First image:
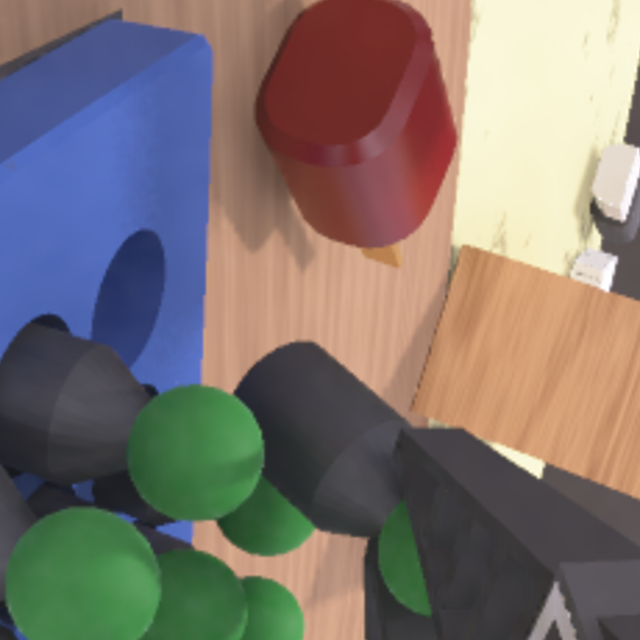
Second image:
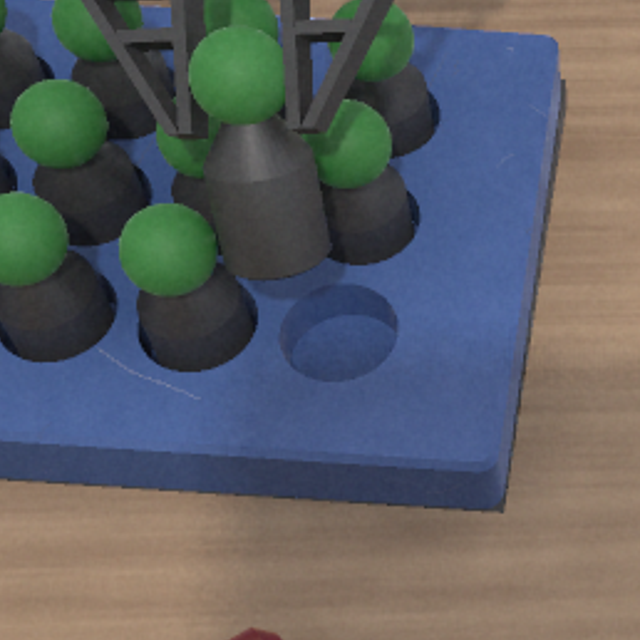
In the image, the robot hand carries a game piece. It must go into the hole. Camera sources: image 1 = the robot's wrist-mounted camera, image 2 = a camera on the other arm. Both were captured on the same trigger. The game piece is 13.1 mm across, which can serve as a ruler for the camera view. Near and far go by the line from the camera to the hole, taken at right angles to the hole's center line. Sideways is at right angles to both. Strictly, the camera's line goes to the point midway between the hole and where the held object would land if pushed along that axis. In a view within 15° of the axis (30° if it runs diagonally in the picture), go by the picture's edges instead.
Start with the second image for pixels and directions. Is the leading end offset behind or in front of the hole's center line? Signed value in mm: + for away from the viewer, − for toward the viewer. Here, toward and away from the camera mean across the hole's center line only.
+2.3

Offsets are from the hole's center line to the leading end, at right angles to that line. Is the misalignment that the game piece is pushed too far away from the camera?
Yes
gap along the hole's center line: 16.3 mm
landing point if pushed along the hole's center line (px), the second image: (300, 327)

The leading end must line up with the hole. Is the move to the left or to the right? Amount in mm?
4.6 mm right

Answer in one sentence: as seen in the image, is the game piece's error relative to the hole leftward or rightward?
Its error is leftward.
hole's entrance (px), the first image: (129, 304)
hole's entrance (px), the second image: (339, 332)
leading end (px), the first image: (273, 393)
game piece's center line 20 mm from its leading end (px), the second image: (247, 109)
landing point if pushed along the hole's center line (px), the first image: (128, 348)
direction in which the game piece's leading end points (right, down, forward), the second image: [0.04, 0.87, 0.49]

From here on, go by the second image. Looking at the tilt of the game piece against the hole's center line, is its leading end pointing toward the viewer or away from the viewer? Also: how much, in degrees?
27° toward
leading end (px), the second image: (278, 257)
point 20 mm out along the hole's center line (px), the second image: (314, 244)
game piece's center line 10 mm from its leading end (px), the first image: (340, 454)

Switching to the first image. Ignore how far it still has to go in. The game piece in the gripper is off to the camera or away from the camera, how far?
Away from the camera, 2.8 mm.

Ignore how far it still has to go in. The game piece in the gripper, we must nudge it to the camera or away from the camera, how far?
To the camera, 2.8 mm.
